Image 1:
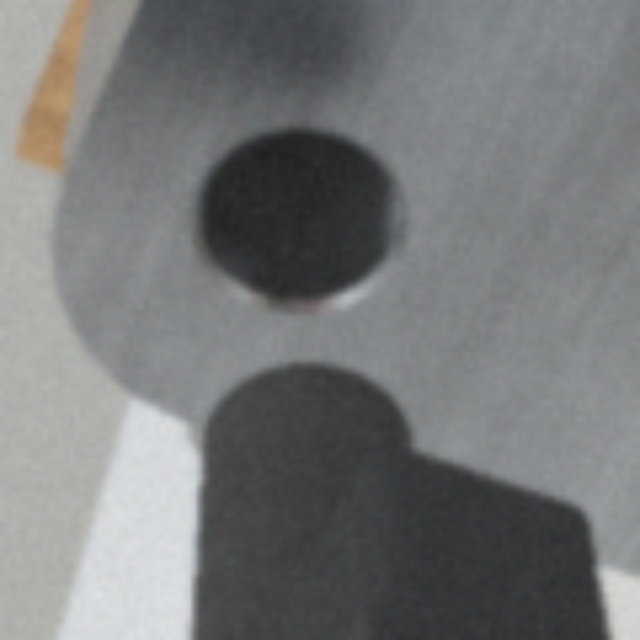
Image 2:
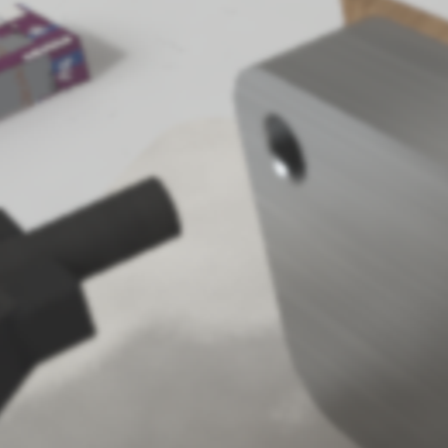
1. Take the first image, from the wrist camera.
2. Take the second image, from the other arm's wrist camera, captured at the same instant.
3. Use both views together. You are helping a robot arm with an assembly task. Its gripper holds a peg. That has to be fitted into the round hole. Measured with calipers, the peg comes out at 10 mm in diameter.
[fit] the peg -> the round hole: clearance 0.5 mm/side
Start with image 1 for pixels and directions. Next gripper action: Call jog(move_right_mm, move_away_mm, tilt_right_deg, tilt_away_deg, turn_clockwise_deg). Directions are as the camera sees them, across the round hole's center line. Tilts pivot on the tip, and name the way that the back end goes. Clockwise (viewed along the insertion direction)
jog(-0.2, 0.1, 0, 0, 0)
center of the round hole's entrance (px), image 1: (299, 221)
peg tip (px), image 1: (307, 451)
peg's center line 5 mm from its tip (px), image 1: (308, 519)
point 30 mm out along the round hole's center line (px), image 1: (304, 580)
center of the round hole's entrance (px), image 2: (284, 149)
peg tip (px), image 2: (165, 206)
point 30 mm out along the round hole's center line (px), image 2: (109, 230)
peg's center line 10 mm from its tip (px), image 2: (104, 234)
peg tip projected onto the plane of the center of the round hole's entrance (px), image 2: (285, 150)
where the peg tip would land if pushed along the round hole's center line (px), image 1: (303, 219)
